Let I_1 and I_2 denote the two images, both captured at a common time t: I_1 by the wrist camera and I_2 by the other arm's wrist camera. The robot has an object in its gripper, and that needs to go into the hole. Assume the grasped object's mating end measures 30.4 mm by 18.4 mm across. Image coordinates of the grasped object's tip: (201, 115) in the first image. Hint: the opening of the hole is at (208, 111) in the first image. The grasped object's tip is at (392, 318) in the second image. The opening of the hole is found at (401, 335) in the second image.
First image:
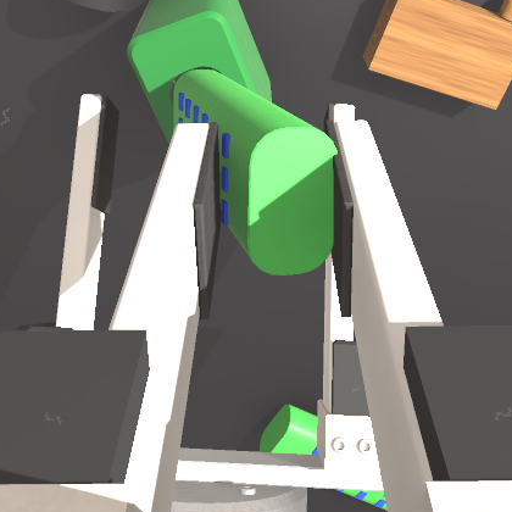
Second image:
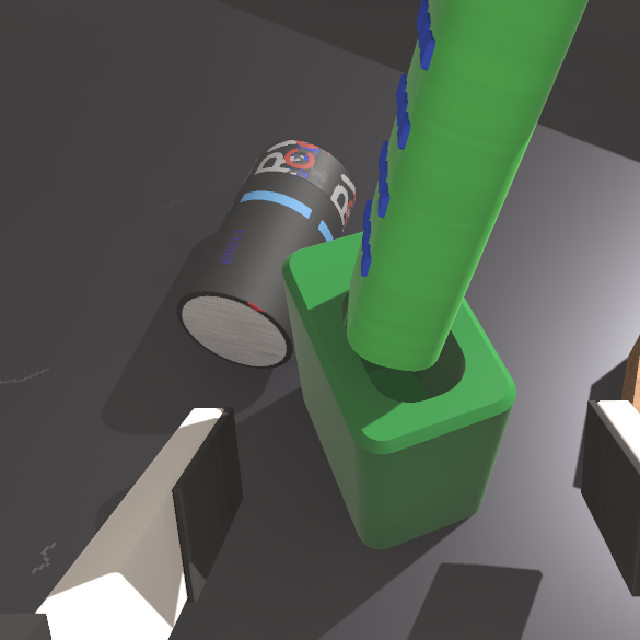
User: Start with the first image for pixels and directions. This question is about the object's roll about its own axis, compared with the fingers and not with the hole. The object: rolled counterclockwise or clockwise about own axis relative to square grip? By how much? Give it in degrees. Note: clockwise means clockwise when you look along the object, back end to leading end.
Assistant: Clockwise, 3 degrees
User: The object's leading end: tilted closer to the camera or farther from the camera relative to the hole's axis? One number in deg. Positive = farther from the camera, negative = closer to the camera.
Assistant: 16
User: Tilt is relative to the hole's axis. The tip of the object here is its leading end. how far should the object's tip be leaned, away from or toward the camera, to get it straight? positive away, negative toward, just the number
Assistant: -16°
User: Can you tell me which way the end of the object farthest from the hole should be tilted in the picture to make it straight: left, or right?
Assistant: Left
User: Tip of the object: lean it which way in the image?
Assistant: Right
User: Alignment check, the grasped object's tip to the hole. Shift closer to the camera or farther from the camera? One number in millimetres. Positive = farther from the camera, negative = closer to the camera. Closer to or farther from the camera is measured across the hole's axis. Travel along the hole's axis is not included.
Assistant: 0.5
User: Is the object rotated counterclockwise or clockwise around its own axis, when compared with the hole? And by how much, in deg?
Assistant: Clockwise, 24 degrees
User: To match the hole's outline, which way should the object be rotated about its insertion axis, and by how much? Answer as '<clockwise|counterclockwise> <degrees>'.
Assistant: counterclockwise 24
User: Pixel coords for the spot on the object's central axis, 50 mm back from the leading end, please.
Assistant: (237, 150)
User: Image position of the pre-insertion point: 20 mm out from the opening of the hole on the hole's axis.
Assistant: (204, 138)
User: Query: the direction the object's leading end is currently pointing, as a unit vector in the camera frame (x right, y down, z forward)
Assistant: [-0.26, -0.17, 0.95]
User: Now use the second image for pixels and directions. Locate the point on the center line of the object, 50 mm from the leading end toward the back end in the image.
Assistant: (478, 69)
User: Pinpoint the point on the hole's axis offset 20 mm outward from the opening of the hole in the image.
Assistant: (405, 270)
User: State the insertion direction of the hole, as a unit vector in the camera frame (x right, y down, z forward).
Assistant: [-0.02, 0.53, 0.85]
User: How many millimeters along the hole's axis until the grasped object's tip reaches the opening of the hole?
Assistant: 4.8 mm
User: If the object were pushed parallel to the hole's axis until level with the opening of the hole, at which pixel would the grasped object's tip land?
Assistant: (392, 332)
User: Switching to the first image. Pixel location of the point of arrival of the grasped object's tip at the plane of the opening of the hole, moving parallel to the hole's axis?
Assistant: (202, 109)
